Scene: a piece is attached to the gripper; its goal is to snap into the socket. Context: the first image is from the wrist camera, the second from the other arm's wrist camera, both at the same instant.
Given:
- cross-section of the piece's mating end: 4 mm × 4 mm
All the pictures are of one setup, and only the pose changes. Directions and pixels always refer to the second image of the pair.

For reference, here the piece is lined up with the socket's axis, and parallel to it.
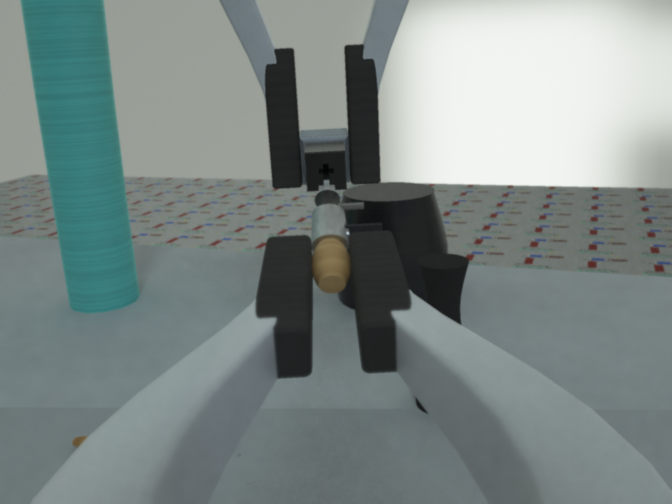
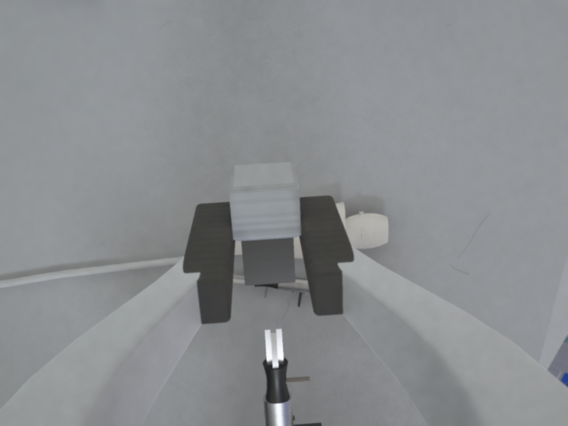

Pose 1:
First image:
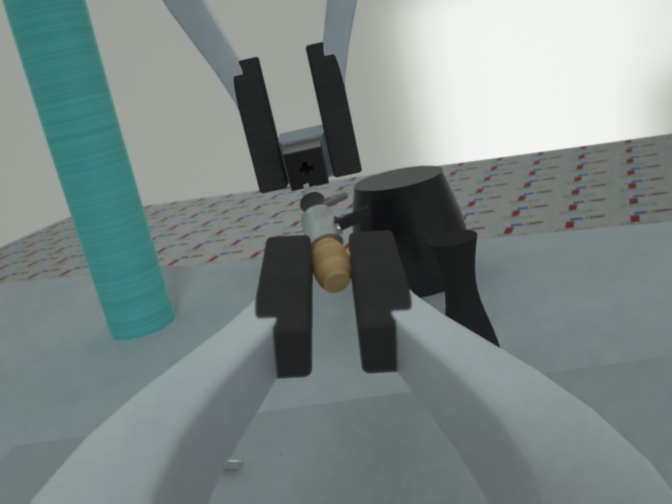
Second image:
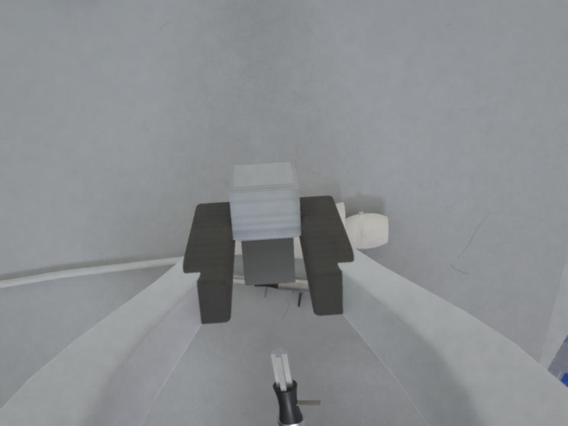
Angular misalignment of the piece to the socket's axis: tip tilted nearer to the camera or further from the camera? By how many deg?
0 degrees
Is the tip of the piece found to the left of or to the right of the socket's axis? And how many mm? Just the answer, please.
right, 1.1 mm
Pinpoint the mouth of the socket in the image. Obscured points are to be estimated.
[269, 271]
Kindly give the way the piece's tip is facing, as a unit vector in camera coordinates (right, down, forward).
[-0.13, -0.89, -0.44]
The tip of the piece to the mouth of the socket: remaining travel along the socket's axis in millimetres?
22.8 mm

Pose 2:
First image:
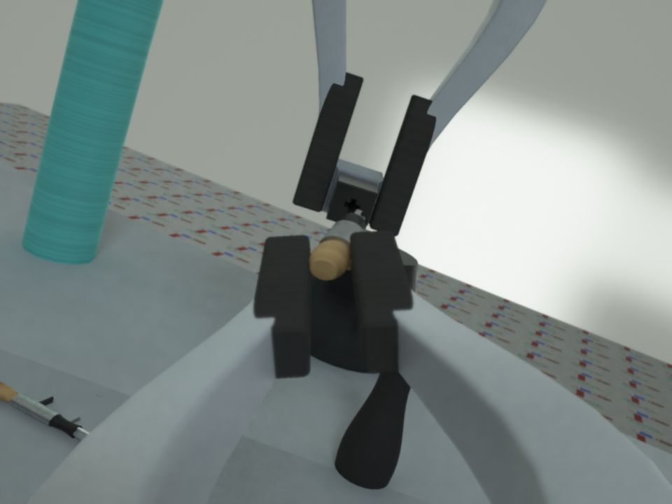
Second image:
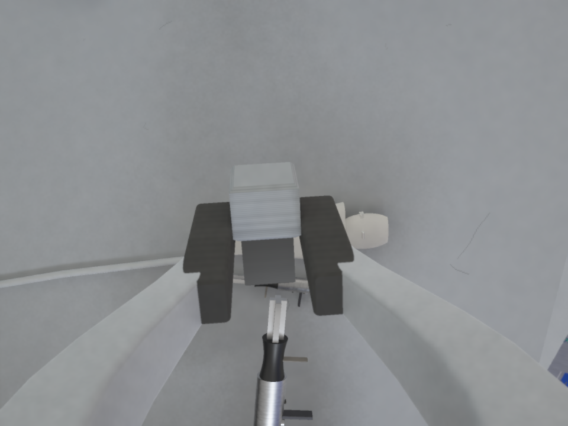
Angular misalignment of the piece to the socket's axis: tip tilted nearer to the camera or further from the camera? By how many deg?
further, 4 degrees
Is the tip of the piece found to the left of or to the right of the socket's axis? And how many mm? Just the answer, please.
right, 1.7 mm
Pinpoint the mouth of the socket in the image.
[269, 271]
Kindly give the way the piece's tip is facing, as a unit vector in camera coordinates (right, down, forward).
[0.08, -0.93, -0.36]
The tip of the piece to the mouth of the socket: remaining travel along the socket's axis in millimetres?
7.8 mm
